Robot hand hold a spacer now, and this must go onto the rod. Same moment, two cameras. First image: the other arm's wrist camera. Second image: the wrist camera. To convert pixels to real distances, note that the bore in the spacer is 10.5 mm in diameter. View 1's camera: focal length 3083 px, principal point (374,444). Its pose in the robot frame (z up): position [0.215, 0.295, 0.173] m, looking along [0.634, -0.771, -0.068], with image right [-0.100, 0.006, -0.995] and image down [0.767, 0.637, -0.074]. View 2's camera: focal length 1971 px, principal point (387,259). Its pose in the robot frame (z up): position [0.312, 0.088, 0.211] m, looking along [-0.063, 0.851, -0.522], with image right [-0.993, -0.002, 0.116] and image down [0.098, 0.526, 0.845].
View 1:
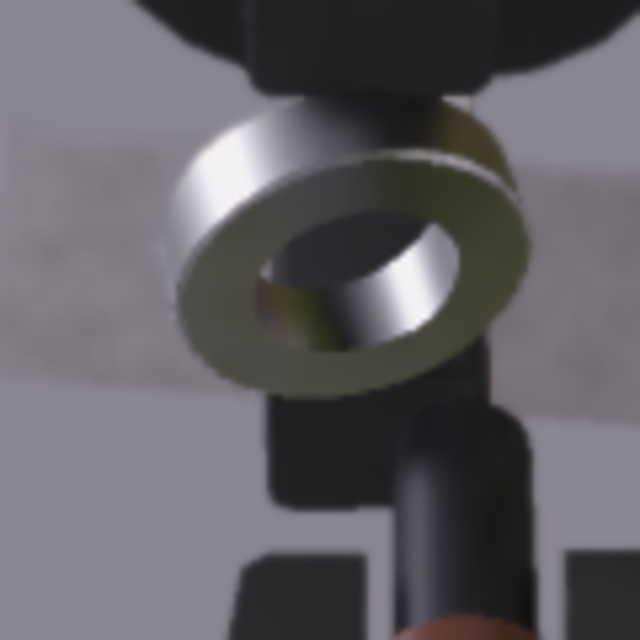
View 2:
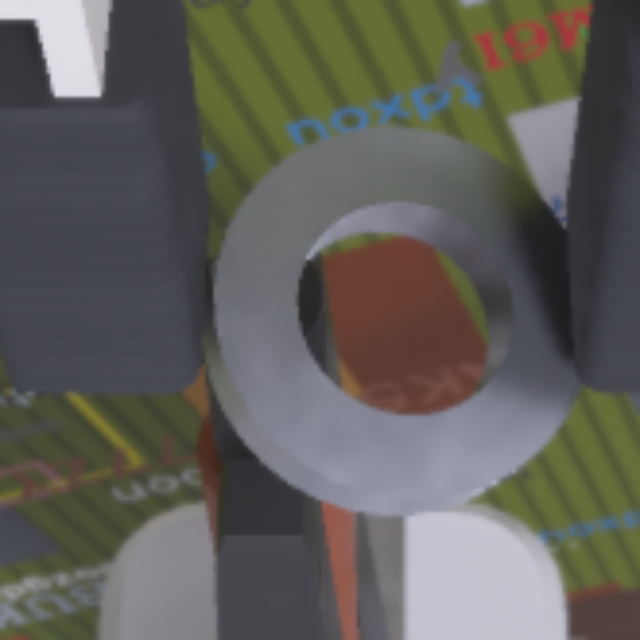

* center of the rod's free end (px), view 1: (462,452)
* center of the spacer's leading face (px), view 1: (356,283)
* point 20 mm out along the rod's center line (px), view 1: (459,218)
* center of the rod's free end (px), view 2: (258,295)
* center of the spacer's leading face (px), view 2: (385,332)
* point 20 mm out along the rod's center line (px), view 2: (233,56)
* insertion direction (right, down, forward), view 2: [0.00, 0.54, 0.84]
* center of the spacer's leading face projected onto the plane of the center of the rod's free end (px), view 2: (385,383)
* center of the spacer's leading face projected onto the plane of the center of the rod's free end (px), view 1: (354,345)
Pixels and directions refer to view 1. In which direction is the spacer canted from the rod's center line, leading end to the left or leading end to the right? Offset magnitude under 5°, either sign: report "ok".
right
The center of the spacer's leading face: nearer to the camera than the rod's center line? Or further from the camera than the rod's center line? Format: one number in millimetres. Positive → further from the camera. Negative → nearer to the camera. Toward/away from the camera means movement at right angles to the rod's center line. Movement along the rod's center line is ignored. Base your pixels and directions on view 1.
-6.6
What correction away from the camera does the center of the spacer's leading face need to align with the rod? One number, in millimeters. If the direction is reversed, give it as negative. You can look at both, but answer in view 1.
+6.6
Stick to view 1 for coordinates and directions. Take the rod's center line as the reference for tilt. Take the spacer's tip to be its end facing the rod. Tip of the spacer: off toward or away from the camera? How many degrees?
Away, 13°
